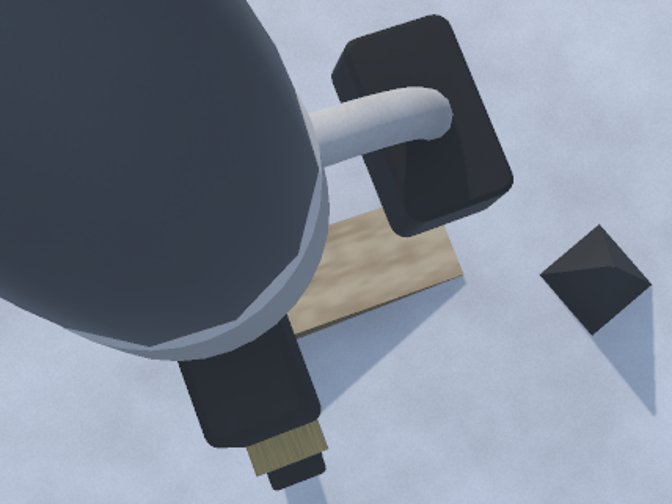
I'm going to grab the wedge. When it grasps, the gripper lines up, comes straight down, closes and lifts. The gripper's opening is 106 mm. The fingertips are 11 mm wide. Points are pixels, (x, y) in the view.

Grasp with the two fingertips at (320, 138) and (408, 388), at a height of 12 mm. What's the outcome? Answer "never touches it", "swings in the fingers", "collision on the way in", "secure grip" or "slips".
secure grip
